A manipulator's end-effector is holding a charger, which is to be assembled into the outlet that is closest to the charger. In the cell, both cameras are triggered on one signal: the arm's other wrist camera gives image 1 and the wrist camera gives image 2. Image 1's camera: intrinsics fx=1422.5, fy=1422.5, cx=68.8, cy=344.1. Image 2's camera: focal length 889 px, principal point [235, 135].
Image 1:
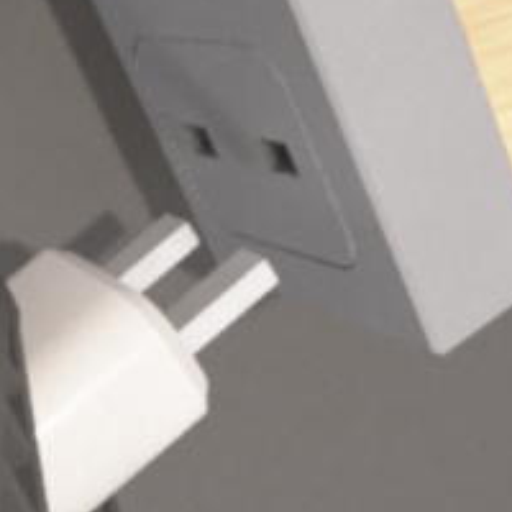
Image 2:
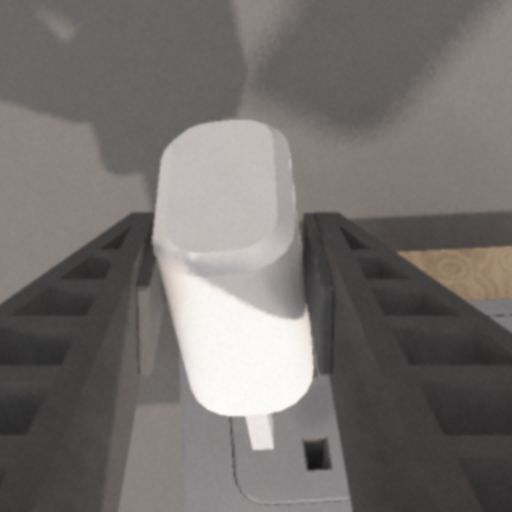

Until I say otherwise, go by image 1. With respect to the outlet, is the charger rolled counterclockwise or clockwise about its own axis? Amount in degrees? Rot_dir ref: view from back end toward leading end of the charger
4 deg clockwise
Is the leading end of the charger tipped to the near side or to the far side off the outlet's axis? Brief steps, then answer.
If it were straight, the charger would be seen about 70° from end-on
It's seen about 75° from end-on
Its back end leans 75 - 70 = 5° to the far side, so its leading end points to the near side
=> near side
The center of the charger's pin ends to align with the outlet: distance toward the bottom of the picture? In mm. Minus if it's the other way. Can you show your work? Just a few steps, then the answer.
Leading end at [221, 243], outlet at [236, 148]
Gap along the axis ≈ 8.5 mm
Pushed straight in, it lands at [268, 212]
Its miss has a component of 70.4 px toward the bottom of the picture
Scale that way ≈ 7.03 px/mm
Offset = 70.4 / 7.03 = 10.0 mm
=> -10.0
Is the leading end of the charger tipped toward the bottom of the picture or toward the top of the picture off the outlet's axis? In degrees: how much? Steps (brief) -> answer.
Leading end at [221, 243]
30 mm back along its center line: [61, 378]
If it were straight, that would be at [49, 358]
The difference has a component of 23.6 px toward the bottom of the picture
At about 7.22 px/mm, that's 23.6 / 7.22 = 3.3 mm
Its back end leans asin(3.3 / 30) = 6° that way, so its leading end points toward the top of the picture
=> 6 deg up
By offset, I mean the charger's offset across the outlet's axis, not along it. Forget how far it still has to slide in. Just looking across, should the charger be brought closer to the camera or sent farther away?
closer
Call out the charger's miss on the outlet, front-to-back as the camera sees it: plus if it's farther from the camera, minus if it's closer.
+3.3 mm
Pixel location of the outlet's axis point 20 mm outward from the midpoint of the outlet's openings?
[123, 223]
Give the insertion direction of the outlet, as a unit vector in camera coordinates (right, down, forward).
[0.81, -0.54, 0.22]
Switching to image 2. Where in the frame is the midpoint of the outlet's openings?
[309, 406]
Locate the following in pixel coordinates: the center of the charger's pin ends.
[261, 388]
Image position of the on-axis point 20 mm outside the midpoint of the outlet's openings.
[315, 348]
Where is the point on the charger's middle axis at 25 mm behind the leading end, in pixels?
[246, 309]
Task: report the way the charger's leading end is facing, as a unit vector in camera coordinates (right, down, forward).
[0.13, 0.78, 0.61]
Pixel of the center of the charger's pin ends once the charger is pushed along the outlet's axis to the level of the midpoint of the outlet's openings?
[261, 412]
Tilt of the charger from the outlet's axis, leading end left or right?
right
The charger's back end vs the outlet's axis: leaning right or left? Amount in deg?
8 deg left
